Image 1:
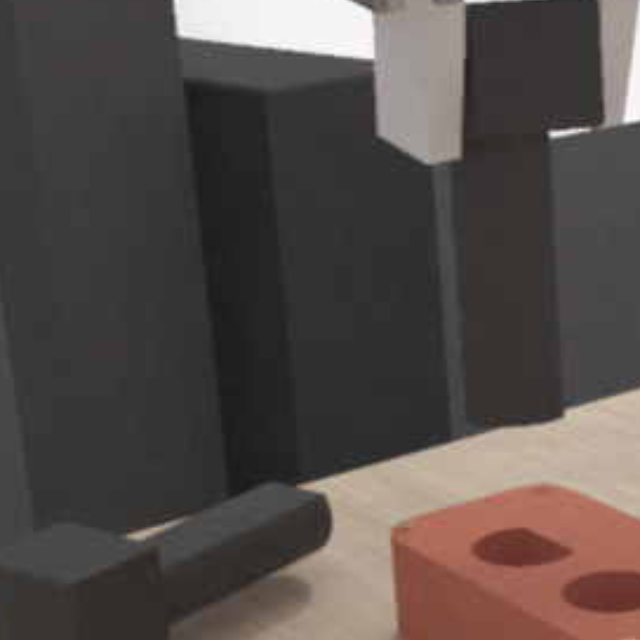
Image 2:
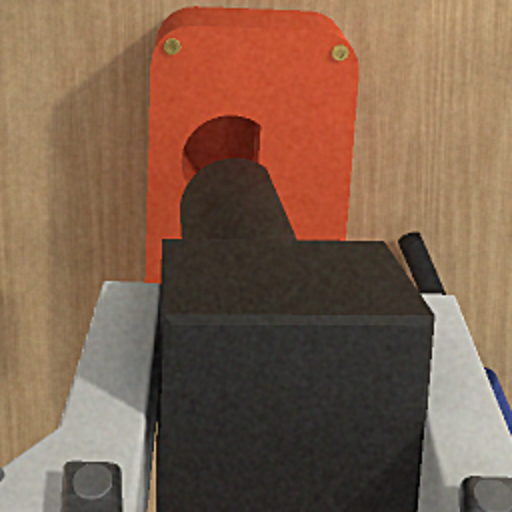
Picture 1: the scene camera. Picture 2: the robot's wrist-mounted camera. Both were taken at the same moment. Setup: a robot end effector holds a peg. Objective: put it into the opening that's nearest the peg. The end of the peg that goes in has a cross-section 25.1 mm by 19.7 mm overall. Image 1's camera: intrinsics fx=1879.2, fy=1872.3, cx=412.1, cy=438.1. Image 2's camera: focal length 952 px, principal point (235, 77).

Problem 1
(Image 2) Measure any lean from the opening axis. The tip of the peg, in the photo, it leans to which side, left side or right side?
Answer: left

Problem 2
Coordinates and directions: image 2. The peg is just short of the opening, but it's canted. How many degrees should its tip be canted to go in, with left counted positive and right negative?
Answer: -3°

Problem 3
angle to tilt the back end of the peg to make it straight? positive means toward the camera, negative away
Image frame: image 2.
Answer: -4°

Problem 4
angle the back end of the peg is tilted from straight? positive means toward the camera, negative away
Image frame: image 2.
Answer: +4°

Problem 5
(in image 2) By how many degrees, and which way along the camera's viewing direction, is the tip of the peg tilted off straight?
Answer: 4° away from the camera
